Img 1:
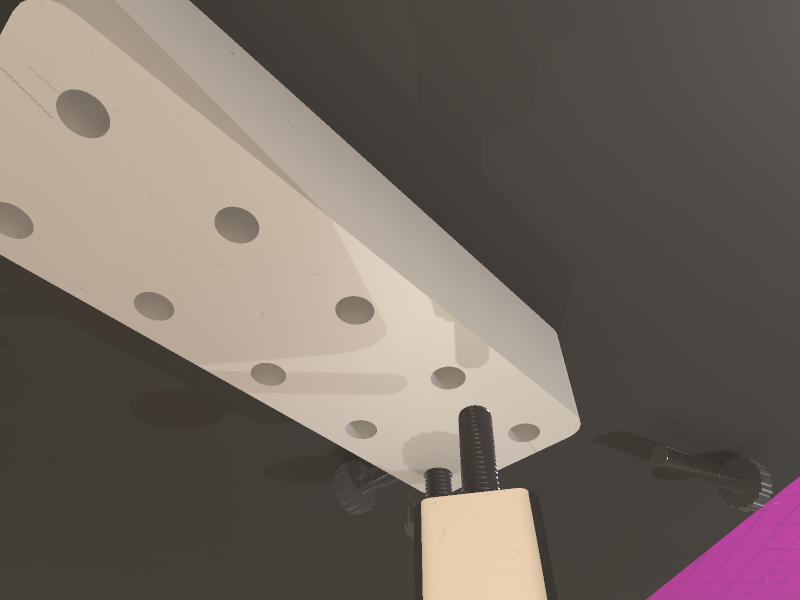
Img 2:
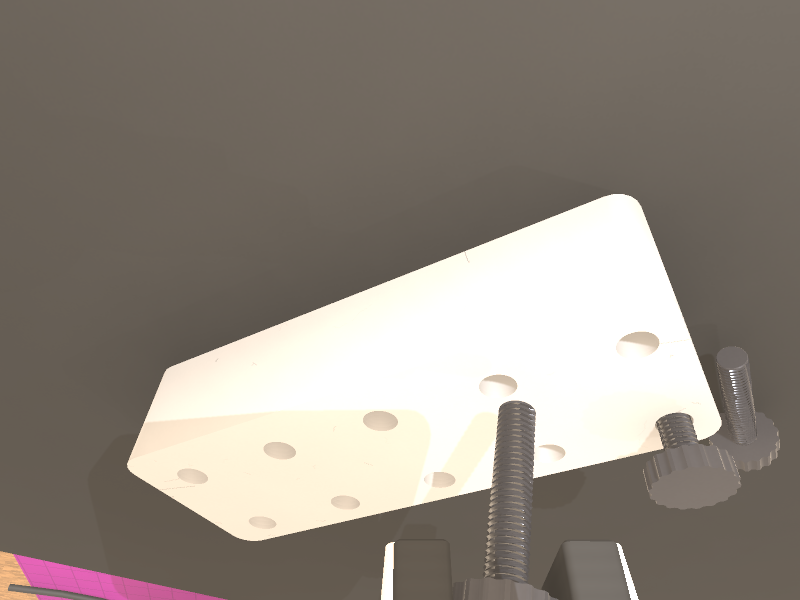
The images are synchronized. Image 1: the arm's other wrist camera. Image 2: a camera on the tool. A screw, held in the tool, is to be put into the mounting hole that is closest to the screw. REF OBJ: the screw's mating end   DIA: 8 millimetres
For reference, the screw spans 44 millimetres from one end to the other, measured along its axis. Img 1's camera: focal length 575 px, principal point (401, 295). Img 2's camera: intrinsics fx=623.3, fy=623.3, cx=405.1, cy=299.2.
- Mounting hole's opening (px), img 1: (448, 378)
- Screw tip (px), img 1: (474, 416)
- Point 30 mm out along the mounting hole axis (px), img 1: (455, 488)
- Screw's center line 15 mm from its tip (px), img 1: (478, 467)
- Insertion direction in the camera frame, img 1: [0.01, -0.66, 0.75]
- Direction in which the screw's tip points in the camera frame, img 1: [0.05, -0.56, 0.83]
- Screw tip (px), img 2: (517, 410)
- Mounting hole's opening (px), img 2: (498, 386)
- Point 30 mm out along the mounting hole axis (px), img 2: (506, 510)
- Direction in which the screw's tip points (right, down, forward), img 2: [0.18, -0.70, 0.70]
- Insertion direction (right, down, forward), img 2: [0.05, -0.70, 0.71]
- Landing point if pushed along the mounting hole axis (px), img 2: (513, 372)
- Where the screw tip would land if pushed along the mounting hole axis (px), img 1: (471, 382)
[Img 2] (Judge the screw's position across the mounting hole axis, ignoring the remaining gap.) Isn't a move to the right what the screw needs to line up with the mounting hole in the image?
No
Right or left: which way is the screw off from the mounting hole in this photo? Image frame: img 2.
It's off to the right.
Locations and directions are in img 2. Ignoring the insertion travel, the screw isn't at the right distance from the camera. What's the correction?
Move it farther from the camera.
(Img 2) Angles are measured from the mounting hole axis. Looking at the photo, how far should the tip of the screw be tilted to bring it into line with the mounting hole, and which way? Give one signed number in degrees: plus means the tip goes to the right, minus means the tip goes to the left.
-8°
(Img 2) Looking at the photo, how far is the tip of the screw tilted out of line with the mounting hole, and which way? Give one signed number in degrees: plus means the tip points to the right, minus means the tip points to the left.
8°
